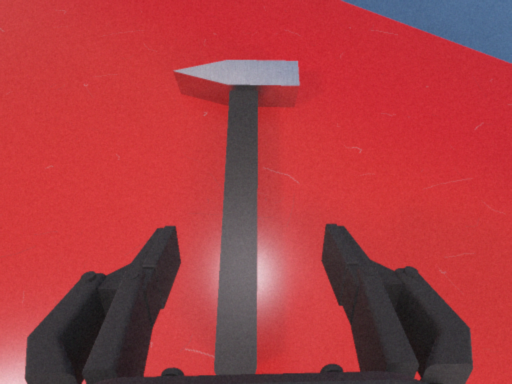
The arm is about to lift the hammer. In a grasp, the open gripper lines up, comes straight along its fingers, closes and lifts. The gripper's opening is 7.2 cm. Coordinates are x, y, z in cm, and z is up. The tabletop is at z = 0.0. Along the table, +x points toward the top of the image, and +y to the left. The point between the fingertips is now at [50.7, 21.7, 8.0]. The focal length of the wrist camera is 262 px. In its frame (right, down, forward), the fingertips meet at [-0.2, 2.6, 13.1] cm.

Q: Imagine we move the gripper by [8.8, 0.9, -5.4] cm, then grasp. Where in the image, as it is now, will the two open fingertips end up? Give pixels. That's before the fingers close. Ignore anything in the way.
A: [196, 148] and [284, 147]

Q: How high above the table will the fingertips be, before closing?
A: 2.6 cm

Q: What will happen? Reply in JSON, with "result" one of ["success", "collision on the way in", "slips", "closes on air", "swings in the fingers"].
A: {"result": "swings in the fingers"}

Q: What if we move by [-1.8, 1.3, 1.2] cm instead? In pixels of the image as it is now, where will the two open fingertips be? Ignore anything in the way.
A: [136, 282] and [304, 279]

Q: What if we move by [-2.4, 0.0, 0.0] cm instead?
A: [173, 295] and [327, 293]
